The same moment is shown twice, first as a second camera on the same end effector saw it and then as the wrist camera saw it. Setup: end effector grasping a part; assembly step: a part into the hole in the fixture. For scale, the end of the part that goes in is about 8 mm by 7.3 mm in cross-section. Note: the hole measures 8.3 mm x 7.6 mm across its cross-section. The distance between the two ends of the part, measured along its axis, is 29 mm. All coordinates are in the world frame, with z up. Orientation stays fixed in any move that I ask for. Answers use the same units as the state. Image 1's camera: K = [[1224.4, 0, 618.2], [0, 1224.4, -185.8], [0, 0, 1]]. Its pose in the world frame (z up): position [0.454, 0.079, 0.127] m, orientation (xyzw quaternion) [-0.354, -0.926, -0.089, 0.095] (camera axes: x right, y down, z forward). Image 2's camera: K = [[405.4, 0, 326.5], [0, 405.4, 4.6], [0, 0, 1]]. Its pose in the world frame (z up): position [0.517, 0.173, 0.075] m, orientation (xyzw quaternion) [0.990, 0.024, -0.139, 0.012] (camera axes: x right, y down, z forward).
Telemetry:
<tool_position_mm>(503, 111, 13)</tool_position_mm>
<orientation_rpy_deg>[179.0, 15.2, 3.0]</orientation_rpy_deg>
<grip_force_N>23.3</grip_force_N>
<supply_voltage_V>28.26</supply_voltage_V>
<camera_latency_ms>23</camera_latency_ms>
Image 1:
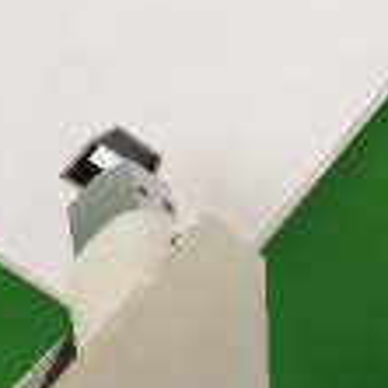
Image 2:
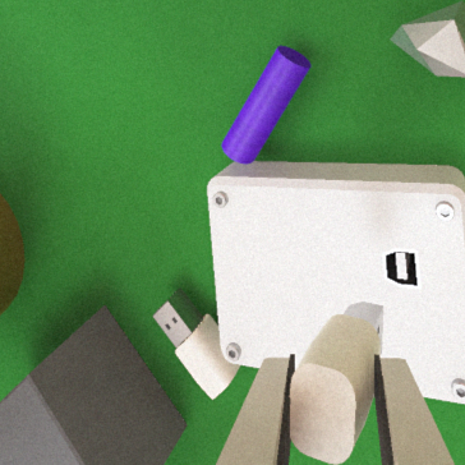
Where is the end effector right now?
(503, 111, 13)

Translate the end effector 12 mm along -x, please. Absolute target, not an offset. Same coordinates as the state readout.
(491, 111, 13)
